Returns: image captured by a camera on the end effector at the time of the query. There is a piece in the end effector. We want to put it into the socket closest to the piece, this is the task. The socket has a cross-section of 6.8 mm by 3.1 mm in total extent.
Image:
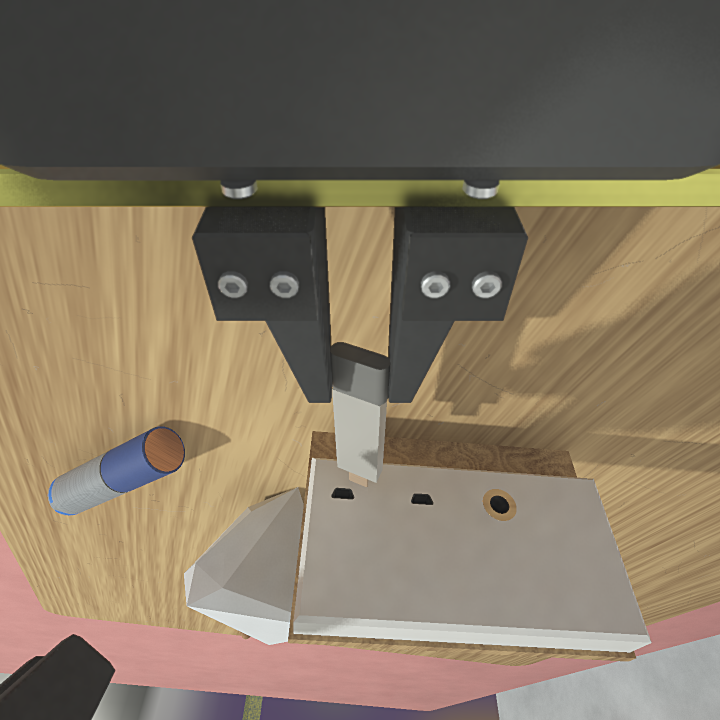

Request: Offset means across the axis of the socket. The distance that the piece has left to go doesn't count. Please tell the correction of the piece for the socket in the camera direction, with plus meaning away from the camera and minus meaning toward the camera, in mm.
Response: -3.1 mm

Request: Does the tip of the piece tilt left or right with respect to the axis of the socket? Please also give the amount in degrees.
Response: right, 5°

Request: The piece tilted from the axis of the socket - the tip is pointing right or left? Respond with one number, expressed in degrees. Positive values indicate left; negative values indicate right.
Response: -5

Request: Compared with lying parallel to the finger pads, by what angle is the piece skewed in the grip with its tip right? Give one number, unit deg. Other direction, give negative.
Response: 0

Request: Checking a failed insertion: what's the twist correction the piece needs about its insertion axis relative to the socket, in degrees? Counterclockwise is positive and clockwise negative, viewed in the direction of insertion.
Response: 23°

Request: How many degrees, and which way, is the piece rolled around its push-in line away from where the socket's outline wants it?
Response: 23° clockwise.

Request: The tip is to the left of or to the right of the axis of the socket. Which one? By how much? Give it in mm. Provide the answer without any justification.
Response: right, 4.6 mm

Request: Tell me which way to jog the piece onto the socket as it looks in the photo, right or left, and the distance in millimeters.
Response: Left, 4.6 millimeters

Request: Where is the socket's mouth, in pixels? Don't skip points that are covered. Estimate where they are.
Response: (342, 493)

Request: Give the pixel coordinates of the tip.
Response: (359, 480)

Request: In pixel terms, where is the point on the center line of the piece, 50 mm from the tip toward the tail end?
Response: (359, 374)

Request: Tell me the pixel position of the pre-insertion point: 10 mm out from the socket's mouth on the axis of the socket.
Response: (345, 477)

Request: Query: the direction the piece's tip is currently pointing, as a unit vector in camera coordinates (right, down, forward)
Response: [0.00, 0.69, 0.73]

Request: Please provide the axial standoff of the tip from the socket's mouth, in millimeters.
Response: 4.4 mm

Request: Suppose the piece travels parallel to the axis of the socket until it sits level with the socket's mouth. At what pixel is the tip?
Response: (358, 487)

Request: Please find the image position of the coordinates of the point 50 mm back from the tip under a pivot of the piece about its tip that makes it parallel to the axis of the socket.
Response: (380, 375)
